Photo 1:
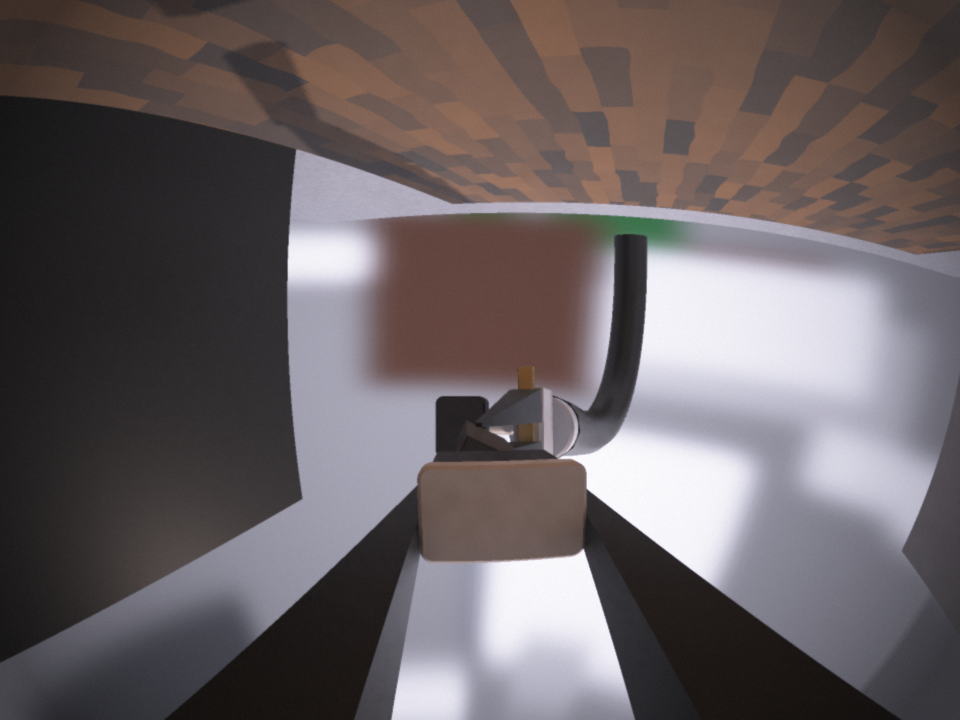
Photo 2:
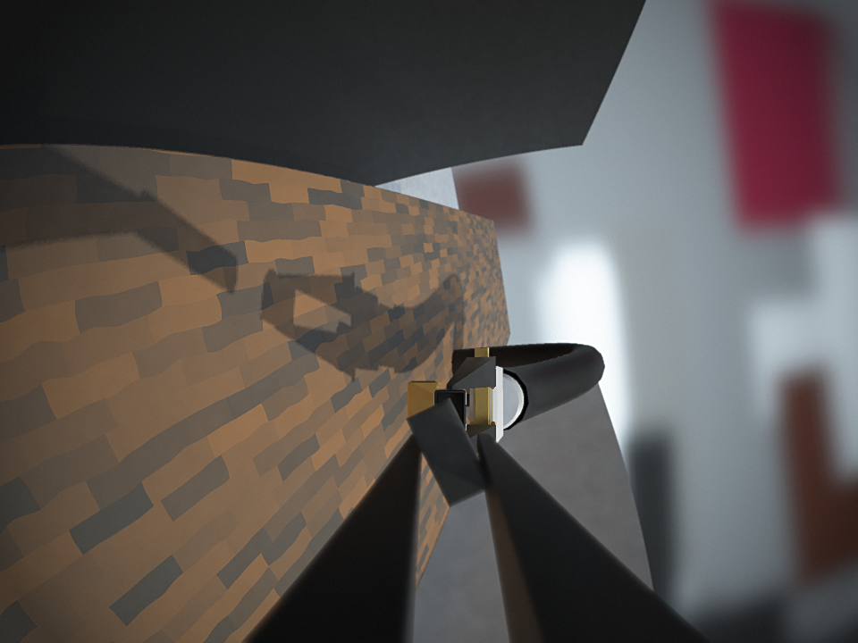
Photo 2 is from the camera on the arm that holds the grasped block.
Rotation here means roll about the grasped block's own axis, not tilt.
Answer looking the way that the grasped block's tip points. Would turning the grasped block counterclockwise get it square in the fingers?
No
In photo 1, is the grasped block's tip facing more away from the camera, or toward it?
Toward
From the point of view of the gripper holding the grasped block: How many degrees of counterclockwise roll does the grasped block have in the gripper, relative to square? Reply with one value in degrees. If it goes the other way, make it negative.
+25.8
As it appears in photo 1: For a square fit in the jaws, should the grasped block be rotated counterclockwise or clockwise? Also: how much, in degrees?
25.8° counterclockwise
